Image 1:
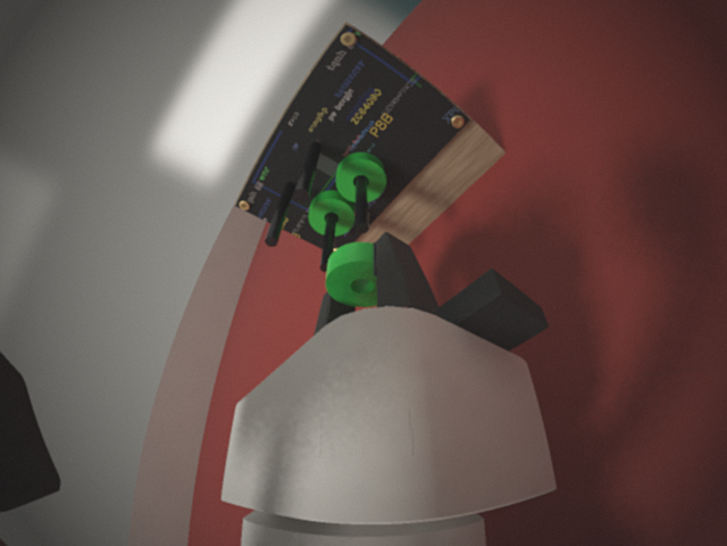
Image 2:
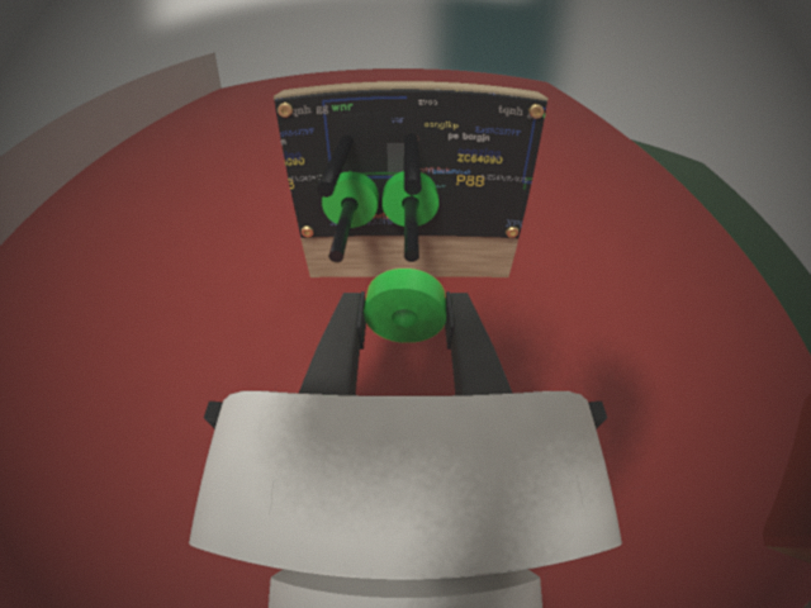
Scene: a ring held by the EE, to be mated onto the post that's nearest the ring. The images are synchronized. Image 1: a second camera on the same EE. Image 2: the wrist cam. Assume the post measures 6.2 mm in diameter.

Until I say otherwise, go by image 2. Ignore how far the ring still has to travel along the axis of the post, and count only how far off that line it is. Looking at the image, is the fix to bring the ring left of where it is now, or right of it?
The fix is to bring it right.
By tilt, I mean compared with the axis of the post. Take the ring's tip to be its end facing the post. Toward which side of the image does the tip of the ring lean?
Right
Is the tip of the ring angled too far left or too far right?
Too far right
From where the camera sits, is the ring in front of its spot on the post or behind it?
behind
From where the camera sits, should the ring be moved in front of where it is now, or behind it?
in front
